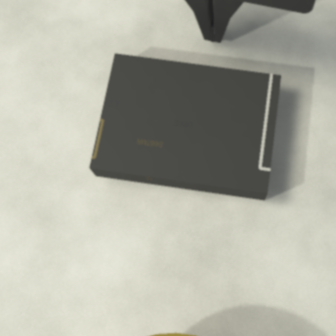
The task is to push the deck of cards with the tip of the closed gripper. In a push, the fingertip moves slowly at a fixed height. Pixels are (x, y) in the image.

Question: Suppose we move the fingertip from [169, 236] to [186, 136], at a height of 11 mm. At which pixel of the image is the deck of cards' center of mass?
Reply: [188, 125]

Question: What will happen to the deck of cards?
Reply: It slides along with almost no turn.
